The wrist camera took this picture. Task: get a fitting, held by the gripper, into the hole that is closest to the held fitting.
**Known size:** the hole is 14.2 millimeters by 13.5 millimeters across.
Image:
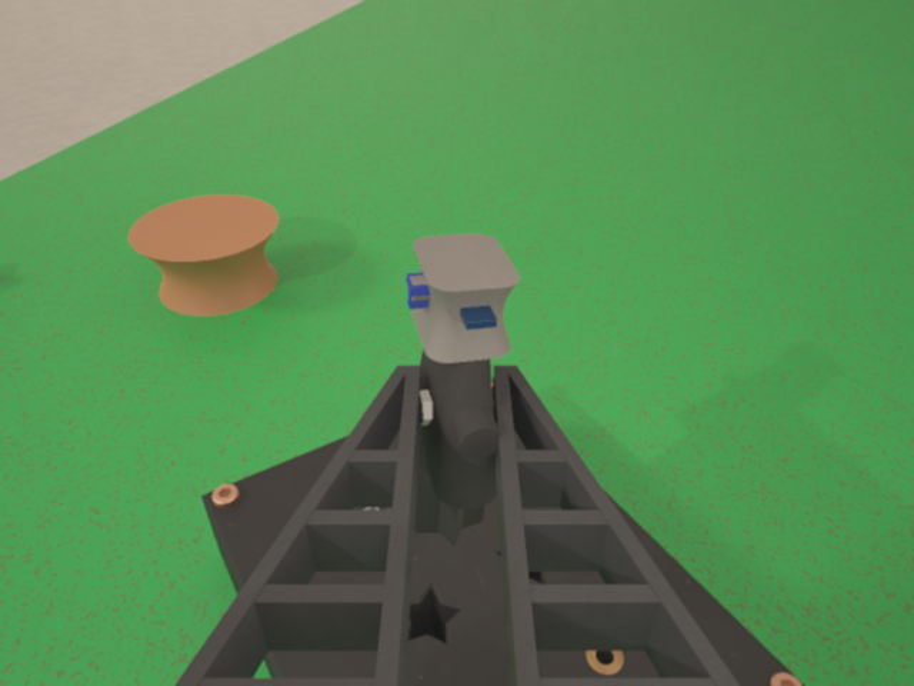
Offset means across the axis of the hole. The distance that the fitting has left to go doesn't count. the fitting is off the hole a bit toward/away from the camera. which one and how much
away, 2.4 mm
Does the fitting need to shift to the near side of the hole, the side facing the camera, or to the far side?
near
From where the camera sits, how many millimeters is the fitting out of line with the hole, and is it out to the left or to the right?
4.0 mm, to the right
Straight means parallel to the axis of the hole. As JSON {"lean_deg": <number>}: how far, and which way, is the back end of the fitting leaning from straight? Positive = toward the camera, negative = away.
{"lean_deg": -2}
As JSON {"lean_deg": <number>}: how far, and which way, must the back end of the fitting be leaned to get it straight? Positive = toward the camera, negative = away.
{"lean_deg": 2}
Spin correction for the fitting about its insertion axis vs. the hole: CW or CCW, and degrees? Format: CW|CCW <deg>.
CCW 19
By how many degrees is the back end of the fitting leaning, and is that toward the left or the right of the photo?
3°, toward the right.
